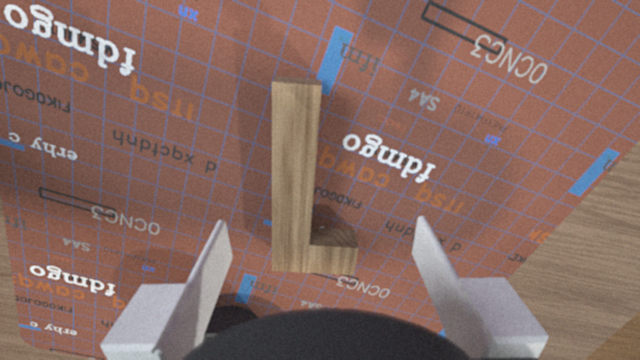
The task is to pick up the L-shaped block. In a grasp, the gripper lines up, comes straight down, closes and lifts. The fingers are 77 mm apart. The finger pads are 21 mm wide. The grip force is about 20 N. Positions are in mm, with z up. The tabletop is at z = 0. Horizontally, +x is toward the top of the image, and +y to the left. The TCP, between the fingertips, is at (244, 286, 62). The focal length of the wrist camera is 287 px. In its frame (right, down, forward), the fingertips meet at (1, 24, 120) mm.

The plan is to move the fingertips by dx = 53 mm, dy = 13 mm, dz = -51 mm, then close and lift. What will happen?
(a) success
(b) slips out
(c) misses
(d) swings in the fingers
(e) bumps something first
a

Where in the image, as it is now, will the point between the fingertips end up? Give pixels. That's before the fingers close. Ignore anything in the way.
(294, 85)

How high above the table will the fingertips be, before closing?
11 mm
